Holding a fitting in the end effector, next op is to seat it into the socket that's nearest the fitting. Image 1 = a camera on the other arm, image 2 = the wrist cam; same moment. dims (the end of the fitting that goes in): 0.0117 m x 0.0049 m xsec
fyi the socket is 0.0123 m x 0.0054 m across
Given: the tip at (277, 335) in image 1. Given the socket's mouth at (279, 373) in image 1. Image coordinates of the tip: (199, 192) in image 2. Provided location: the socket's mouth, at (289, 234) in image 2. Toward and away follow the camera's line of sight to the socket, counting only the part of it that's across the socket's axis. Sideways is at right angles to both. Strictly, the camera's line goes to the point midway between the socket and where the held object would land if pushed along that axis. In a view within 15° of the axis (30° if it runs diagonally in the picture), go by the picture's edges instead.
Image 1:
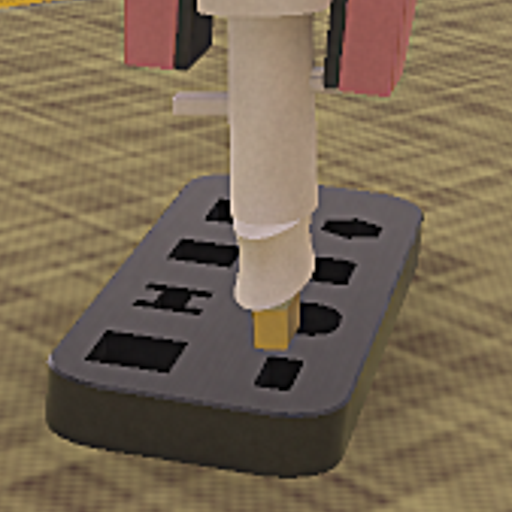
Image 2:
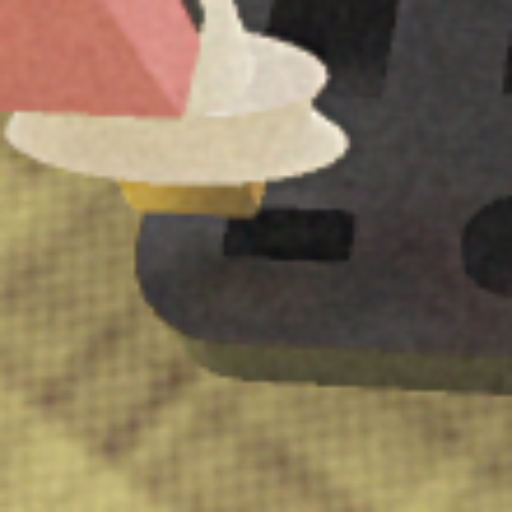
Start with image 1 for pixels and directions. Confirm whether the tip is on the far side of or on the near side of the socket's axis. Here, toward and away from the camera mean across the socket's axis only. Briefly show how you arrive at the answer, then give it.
Image 1: tip at (277, 335), socket at (279, 373)
Image 2: tip at (199, 192), socket at (289, 234)
Let g be the gap along the axis, d the offset away from image 1's camera, and s the offset to the right in image 1
s ≈ -0.8 mm
In image 1 it looks 5.2 mm out along the axis: 0.92 g + 0.38 d = 5.2
In image 2 it looks -5.2 mm across the axis (right is positive): 0.9 d - 0.44 s = -5.2
Solving: g = 8.2 mm, d = -6.2 mm
So: near side

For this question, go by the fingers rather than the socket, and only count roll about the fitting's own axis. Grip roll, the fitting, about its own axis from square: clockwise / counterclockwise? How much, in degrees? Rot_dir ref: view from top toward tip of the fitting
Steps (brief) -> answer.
Across its tip, its midline runs from (261, 335) to (293, 336)
Square in the fingers, that would run from (261, 335) to (293, 336)
So it's rolled about 0°
So: 0°

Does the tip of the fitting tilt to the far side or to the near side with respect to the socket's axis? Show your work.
Tip at (277, 335)
30 mm back along its center line: (272, 123)
If it were straight, that would be at (298, 126)
The difference has a component of 1.9 px to the far side
At about 2.03 px/mm, that's 1.9 / 2.03 = 0.9 mm
Its top leans asin(0.9 / 30) = 2° that way, so its tip points to the near side
So: near side

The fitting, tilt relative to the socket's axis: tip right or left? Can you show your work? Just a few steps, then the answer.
Tip at (277, 335)
30 mm back along its center line: (272, 123)
If it were straight, that would be at (298, 126)
The difference has a component of 26.1 px left
At about 7.49 px/mm, that's 26.1 / 7.49 = 3.5 mm
Its top leans asin(3.5 / 30) = 7° that way, so its tip points right
So: right

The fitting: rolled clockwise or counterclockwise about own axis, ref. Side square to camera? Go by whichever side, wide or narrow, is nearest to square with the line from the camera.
clockwise
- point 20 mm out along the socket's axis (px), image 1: (292, 241)
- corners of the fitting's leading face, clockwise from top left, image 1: (268, 322), (300, 323), (286, 350), (253, 348)
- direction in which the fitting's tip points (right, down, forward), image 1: [0.05, 0.90, 0.44]
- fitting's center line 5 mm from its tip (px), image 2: (186, 161)
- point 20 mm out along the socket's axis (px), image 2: (235, 132)
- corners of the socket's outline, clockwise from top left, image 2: (230, 204), (358, 211), (349, 263), (219, 256)
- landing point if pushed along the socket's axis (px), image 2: (223, 231)
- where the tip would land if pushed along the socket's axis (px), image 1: (271, 389)
